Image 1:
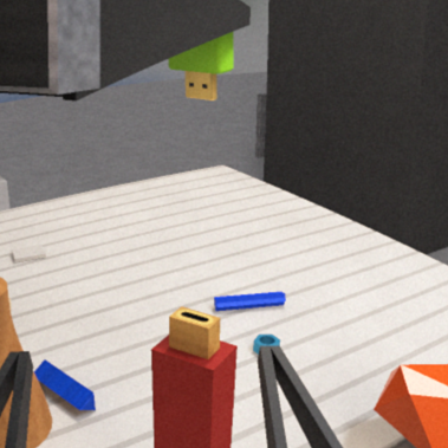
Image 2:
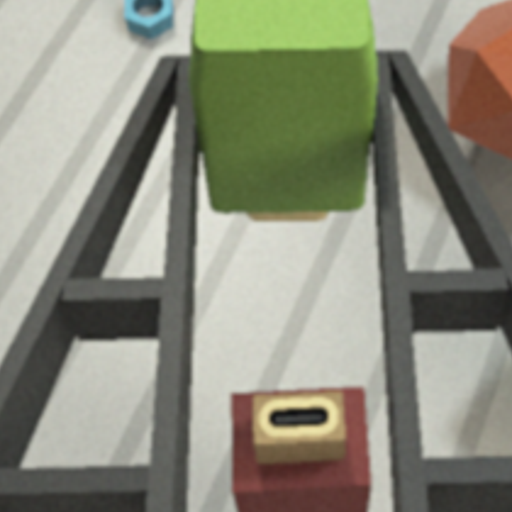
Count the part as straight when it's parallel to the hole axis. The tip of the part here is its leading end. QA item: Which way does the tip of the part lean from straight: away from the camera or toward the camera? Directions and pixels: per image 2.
The tip leans 2° away from the camera.

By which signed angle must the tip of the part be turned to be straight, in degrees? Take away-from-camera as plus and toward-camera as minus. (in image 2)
-2°

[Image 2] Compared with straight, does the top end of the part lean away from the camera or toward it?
toward

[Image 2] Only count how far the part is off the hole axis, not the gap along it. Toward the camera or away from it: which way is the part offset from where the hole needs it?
Away

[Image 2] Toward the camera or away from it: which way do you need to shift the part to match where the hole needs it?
Toward

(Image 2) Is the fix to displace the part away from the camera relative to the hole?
No
